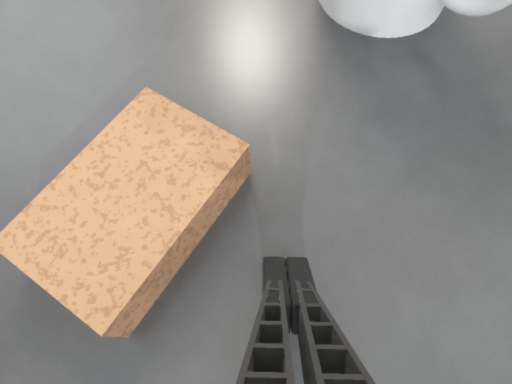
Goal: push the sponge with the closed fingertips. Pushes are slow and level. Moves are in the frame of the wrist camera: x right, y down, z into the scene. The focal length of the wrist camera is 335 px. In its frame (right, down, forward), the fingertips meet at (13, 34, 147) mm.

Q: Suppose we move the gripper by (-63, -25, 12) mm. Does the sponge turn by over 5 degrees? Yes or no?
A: No

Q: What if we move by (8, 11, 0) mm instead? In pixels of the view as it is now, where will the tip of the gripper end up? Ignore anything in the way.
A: (302, 293)
